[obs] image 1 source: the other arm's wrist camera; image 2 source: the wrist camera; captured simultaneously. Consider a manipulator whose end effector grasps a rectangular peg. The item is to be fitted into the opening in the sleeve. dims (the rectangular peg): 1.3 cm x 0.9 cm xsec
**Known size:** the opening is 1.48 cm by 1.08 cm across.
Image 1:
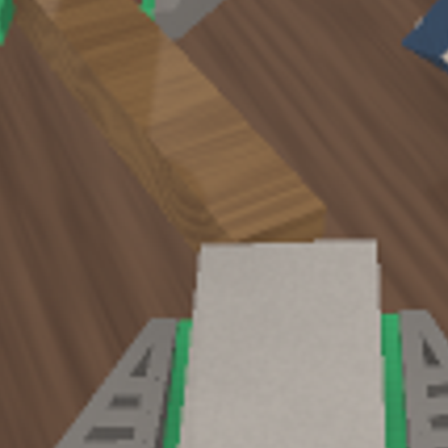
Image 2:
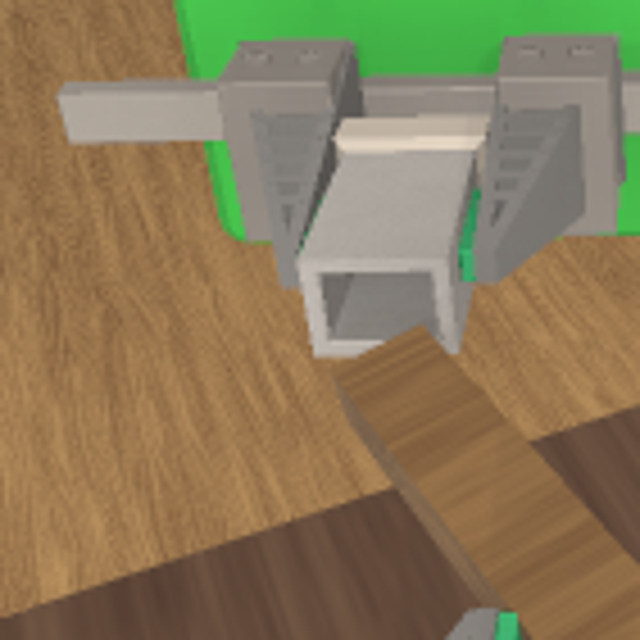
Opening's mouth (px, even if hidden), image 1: (292, 291)
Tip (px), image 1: (279, 252)
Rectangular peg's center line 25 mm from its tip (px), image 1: (182, 139)
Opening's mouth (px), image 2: (379, 308)
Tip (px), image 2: (384, 372)
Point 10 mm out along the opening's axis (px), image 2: (365, 353)
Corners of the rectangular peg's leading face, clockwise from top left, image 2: (328, 369), (422, 324), (437, 376), (347, 422)
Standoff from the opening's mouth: 10 mm
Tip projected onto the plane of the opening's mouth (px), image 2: (397, 329)
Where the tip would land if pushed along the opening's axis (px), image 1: (276, 313)
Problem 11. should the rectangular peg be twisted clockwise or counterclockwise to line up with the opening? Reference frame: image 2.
clockwise
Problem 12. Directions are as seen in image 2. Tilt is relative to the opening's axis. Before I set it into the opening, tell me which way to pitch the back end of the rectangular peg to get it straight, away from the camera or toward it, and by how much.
Away from the camera by 14°
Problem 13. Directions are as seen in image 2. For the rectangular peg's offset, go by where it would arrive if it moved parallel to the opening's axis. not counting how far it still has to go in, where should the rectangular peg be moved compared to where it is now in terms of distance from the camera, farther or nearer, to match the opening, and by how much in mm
nearer, 3 mm
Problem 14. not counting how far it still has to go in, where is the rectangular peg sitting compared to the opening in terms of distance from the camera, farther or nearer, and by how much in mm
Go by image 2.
farther, 3 mm
